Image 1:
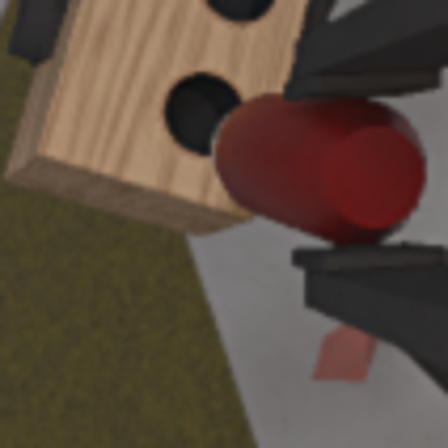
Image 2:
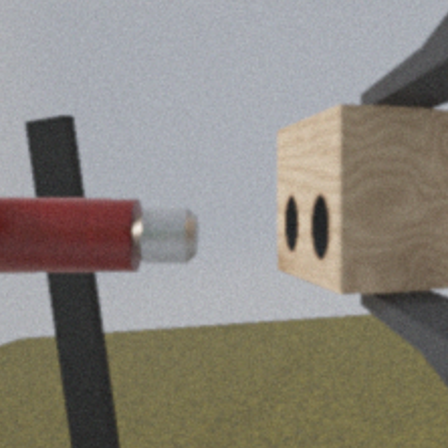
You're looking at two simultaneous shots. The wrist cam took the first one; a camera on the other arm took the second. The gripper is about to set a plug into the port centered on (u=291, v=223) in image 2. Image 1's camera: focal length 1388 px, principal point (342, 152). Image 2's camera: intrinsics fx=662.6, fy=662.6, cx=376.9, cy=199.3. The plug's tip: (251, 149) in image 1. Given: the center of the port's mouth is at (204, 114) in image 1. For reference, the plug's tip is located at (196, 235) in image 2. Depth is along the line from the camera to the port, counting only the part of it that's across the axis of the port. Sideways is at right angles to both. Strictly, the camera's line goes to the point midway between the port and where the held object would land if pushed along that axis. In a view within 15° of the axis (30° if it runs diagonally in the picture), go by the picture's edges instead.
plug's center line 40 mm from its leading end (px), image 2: (22, 235)
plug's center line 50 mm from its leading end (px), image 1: (360, 173)
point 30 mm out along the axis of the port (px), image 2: (164, 225)
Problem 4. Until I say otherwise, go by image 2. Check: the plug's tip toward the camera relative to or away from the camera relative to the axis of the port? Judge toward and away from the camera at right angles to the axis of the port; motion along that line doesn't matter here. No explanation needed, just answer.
away
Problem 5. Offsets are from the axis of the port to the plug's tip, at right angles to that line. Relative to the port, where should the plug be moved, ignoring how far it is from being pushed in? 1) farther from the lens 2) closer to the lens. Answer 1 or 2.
2
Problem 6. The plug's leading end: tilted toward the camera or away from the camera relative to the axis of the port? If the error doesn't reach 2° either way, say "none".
toward
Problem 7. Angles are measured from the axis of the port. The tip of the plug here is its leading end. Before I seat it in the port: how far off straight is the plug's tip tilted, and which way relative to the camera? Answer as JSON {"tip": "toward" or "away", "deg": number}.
{"tip": "toward", "deg": 13}
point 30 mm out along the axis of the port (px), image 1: (265, 78)
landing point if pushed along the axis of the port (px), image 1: (208, 169)
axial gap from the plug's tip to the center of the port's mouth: 22 mm
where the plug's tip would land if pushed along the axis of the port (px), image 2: (282, 234)
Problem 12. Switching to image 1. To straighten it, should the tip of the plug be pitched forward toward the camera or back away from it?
The tip should be pitched forward toward the camera.
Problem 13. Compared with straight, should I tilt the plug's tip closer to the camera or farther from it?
Closer to the camera.
